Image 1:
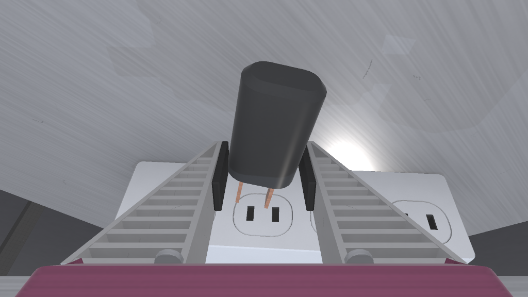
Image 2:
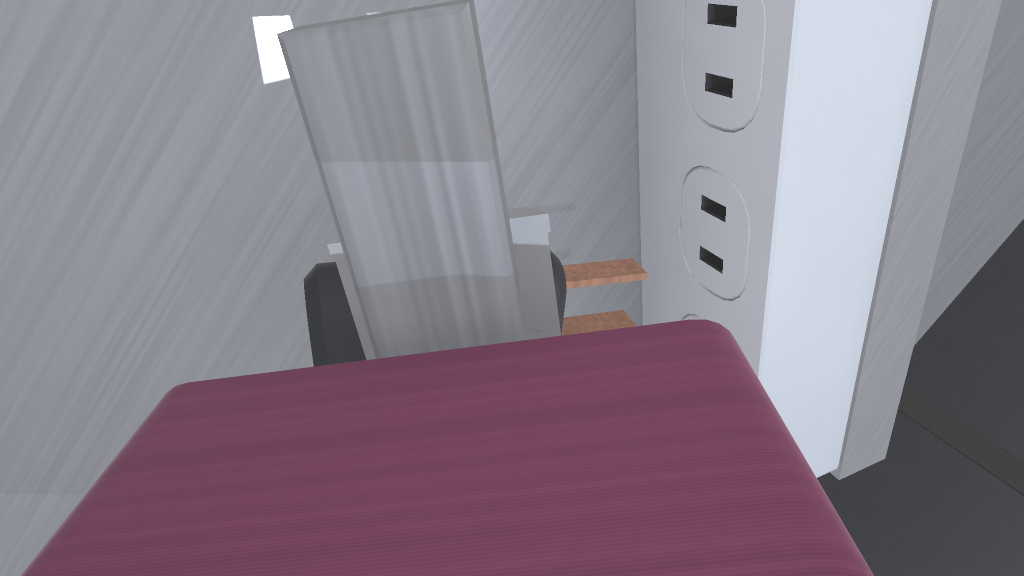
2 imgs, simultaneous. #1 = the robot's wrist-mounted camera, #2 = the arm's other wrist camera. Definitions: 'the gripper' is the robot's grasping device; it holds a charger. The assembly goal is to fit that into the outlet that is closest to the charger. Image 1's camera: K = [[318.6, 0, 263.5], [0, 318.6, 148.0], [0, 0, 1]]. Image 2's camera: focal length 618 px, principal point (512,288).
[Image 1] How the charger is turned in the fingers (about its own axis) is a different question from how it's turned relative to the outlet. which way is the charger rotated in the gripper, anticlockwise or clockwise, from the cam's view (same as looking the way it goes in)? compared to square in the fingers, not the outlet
clockwise
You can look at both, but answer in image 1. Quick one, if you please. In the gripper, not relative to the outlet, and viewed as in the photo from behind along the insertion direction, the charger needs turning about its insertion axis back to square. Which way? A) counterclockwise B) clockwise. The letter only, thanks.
A
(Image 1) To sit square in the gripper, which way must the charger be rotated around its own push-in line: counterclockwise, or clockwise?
It must be rotated counterclockwise, by 6.6 degrees.
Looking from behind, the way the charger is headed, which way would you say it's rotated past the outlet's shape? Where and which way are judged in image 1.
Clockwise.
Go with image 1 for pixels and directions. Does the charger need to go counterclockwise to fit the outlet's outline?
Yes
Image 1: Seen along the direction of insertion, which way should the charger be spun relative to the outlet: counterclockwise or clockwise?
It should be spun counterclockwise.
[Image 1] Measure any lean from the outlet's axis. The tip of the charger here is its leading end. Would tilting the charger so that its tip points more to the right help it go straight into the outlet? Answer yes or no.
yes
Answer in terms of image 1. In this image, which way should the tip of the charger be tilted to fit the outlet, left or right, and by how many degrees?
Right, 10.3 degrees
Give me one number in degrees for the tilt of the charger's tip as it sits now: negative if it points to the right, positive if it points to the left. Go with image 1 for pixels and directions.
+10.3°
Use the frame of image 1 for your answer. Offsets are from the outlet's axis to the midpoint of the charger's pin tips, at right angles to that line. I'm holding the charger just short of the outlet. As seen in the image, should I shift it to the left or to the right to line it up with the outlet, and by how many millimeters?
To the right, 4.8 mm
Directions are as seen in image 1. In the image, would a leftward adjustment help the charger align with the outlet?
No
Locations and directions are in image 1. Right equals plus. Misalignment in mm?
-4.8 mm
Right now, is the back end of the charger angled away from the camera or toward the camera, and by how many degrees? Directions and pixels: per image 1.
Away from the camera, 2.9 degrees
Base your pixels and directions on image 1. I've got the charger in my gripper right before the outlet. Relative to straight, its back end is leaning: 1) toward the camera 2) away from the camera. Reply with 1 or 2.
2
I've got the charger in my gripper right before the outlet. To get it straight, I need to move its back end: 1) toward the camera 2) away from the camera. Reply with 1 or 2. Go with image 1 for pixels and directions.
1
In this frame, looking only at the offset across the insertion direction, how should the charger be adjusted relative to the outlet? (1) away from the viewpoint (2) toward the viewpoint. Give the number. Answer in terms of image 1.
1
